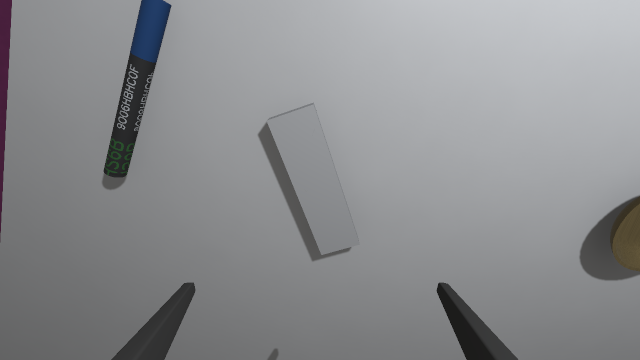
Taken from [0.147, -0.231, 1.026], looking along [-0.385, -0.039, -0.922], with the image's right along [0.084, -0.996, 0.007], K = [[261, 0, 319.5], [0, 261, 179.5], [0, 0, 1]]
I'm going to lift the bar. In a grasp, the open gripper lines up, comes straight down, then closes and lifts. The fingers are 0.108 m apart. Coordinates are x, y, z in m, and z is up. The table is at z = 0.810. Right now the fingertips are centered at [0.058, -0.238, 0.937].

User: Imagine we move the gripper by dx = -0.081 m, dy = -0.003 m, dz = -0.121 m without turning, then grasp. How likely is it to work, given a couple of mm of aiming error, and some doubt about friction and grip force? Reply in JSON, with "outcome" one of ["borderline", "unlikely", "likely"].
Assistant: {"outcome": "unlikely"}

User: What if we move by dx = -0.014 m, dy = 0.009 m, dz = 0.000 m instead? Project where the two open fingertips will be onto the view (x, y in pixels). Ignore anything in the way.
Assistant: [177, 308] and [410, 308]

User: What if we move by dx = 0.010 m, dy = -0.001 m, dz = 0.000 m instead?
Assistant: [194, 268] and [445, 269]

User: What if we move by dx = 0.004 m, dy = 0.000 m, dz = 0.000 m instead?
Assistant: [193, 278] and [439, 279]

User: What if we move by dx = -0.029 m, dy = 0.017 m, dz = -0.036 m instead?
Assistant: [197, 276] and [374, 277]
